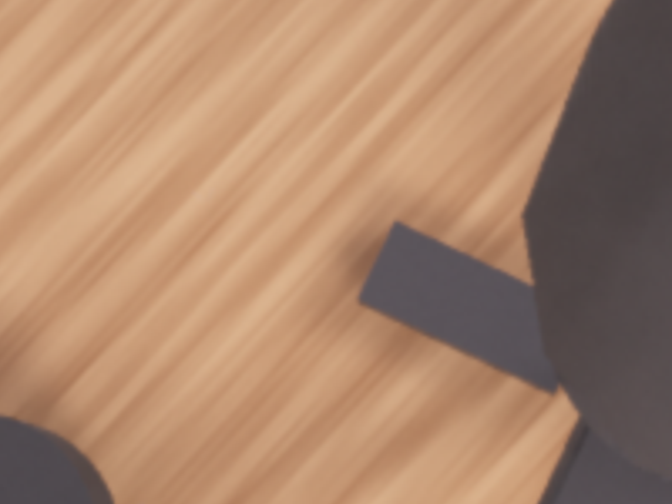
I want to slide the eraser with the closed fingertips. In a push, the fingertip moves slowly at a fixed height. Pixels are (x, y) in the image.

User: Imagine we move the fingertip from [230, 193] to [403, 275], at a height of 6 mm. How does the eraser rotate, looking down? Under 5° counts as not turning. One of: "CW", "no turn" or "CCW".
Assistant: no turn
